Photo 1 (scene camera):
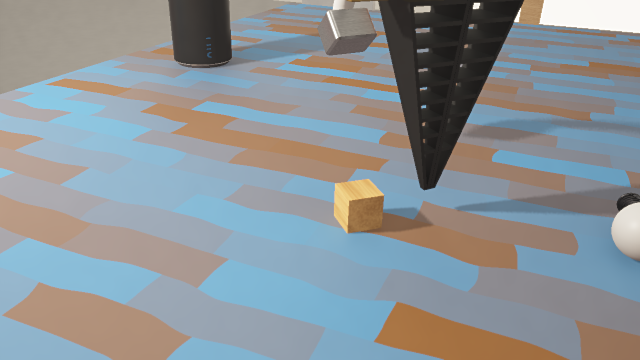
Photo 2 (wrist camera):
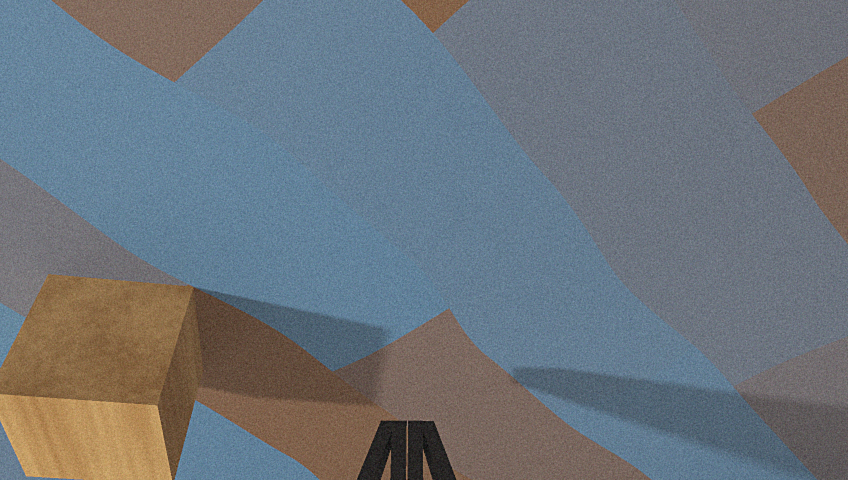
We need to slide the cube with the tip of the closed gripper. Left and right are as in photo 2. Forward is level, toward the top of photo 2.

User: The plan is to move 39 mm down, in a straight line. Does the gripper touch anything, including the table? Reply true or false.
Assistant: true

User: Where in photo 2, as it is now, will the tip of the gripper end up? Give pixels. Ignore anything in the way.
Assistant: (409, 247)

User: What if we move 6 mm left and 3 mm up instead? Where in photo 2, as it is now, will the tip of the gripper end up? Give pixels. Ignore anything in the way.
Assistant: (363, 443)

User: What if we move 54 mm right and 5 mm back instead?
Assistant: (753, 445)
